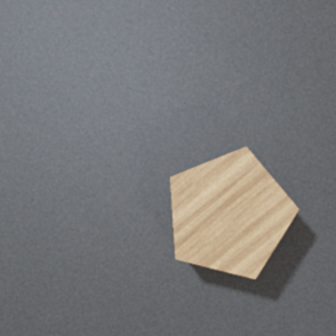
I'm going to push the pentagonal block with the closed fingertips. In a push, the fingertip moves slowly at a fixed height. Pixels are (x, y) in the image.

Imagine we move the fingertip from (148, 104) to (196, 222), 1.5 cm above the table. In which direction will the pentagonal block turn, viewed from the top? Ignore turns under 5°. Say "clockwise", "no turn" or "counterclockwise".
counterclockwise

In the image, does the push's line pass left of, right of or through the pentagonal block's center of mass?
Left of it

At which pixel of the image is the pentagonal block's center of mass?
(231, 216)

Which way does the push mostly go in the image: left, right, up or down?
down
